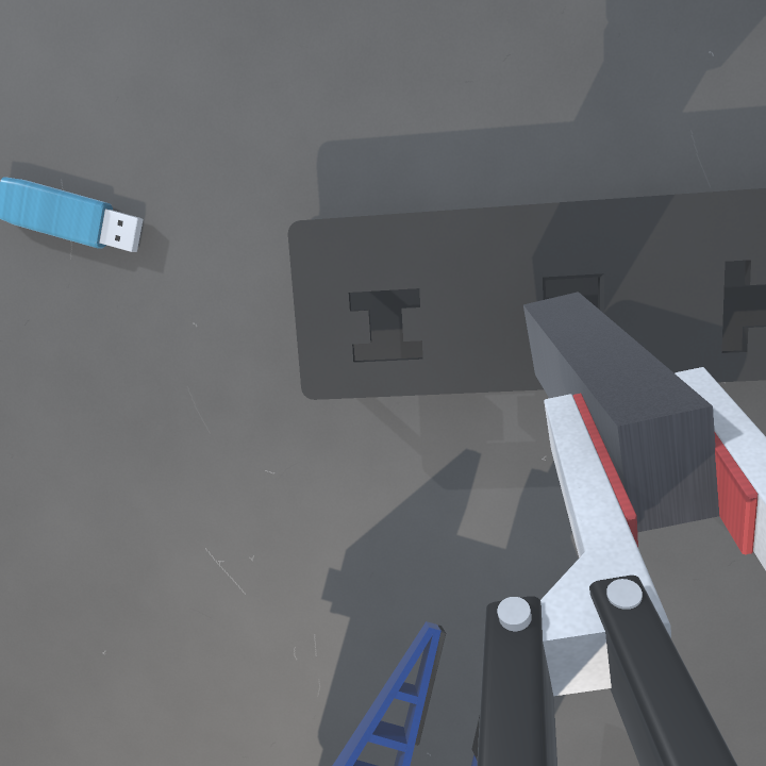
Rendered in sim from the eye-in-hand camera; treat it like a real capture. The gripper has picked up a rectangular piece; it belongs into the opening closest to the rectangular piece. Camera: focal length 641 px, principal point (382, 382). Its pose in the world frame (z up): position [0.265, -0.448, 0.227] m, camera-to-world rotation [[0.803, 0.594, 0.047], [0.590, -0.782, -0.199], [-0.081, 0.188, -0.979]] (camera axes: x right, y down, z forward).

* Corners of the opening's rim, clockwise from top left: (545, 280), (600, 277), (600, 351), (547, 353)
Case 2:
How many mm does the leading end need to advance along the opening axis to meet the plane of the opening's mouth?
Can't tell exactly from nearly end-on: about 0 to 15 mm. A side view would settle it.
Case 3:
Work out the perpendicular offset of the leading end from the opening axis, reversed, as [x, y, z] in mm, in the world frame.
[3.1, 7.7, 0.0]
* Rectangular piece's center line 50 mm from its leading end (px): (613, 403)
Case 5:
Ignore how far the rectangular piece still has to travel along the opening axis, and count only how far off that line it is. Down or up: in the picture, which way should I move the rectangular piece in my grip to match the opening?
up
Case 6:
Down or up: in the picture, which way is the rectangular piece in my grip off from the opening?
down
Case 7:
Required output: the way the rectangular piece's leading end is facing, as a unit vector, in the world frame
[-0.17, 0.11, -0.98]
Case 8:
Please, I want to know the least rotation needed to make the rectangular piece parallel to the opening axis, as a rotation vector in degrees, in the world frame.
[-6, -10, 0]
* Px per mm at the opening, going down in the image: 3.3
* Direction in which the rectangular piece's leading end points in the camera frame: [0.01, -0.37, 0.93]
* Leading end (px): (556, 334)
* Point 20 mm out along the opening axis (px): (588, 322)
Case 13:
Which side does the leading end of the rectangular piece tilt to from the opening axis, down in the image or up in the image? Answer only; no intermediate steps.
Up
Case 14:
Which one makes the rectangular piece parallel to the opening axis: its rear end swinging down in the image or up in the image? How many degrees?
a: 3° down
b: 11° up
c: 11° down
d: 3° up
b
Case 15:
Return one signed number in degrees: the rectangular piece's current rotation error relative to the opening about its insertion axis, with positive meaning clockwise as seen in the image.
-10
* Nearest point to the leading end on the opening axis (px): (581, 319)
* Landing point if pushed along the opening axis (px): (549, 330)
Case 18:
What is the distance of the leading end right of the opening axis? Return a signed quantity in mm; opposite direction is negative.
-7
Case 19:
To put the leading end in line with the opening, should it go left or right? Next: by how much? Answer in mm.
Right, 7 mm
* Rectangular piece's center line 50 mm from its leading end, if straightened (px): (599, 361)
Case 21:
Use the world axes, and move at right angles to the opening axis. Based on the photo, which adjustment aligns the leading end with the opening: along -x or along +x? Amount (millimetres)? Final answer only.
+x, 3 mm
